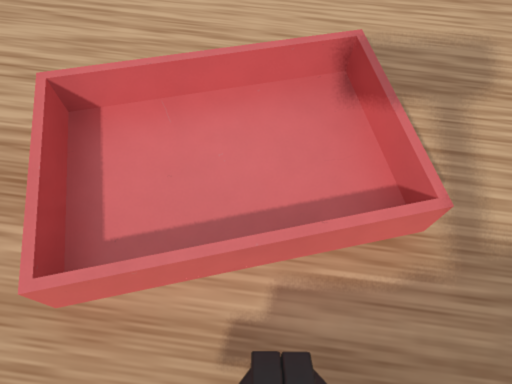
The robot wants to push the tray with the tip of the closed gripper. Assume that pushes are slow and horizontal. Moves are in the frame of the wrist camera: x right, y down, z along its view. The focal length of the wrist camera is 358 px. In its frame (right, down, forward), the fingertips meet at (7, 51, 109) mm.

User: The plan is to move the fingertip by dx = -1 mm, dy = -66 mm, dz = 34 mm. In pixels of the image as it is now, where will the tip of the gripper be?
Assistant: (271, 155)

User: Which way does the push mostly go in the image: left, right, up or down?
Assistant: up

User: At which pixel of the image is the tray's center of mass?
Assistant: (228, 157)

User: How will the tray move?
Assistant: It slides, and turns counterclockwise by about 10° (seen from above).

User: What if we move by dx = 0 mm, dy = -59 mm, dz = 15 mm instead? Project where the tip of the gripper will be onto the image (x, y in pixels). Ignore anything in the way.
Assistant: (277, 168)

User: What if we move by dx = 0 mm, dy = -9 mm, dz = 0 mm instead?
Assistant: (280, 328)

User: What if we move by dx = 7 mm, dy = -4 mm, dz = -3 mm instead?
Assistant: (303, 352)

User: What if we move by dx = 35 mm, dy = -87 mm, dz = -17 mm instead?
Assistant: (421, 52)
